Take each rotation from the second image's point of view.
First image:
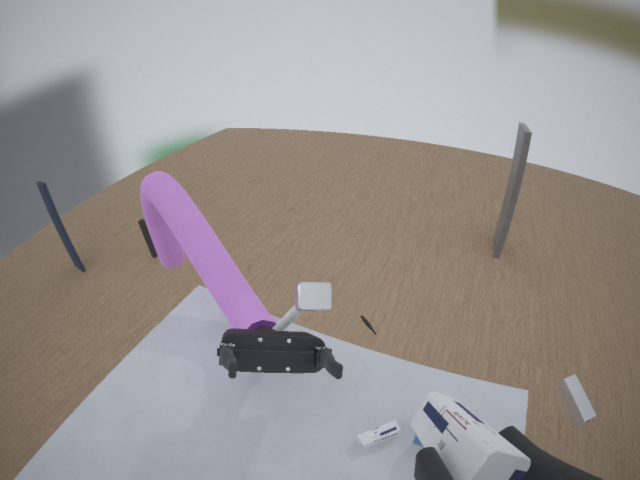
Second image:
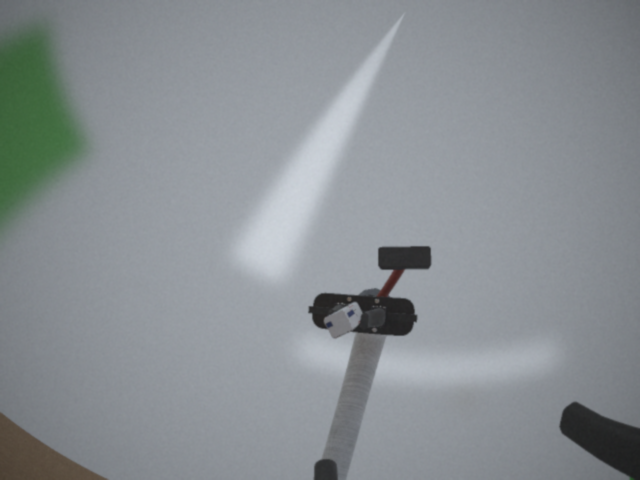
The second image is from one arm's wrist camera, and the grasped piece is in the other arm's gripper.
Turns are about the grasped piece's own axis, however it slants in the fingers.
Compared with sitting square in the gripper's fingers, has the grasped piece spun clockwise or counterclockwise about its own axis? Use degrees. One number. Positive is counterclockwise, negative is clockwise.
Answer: 31
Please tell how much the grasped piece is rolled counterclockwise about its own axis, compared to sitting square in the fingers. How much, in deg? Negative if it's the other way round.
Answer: 31
